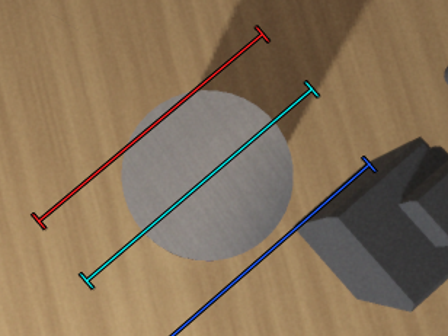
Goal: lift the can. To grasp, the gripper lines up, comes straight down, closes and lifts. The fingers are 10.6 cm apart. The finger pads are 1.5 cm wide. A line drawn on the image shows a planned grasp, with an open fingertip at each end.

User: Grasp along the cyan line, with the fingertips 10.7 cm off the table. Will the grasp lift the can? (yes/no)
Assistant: yes
